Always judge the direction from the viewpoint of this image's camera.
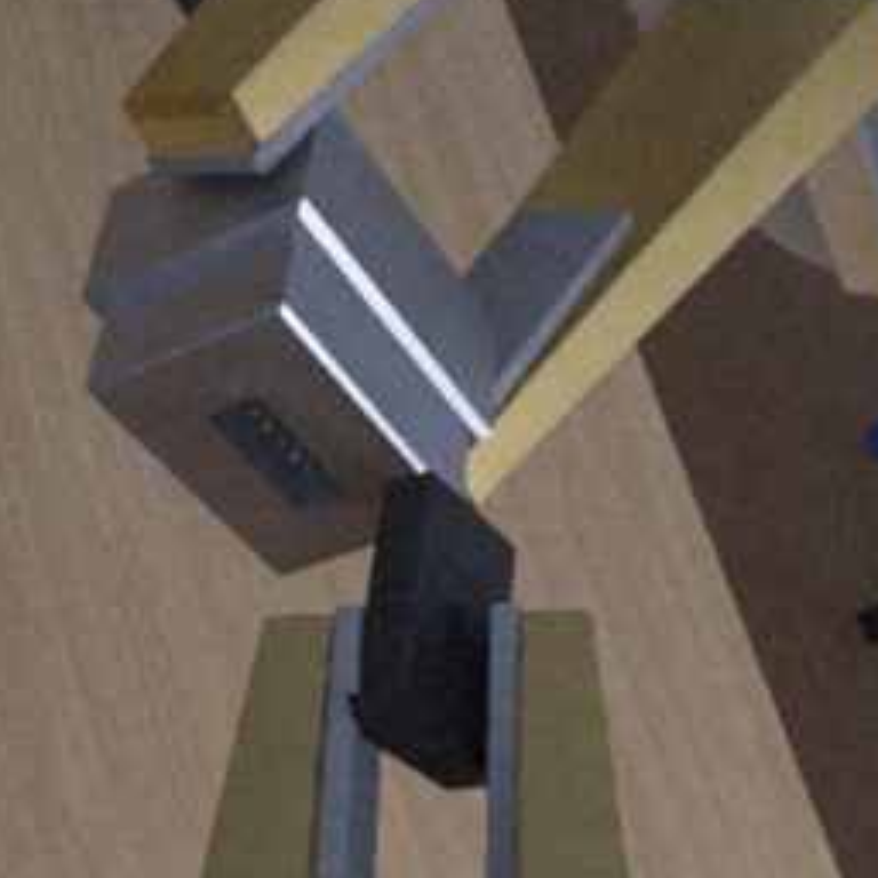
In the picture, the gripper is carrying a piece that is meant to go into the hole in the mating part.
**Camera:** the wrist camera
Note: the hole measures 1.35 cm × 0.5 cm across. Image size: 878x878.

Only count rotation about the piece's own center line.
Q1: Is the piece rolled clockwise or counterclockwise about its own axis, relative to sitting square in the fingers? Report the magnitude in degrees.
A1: Counterclockwise, 27°
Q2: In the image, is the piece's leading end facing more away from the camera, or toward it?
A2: Away
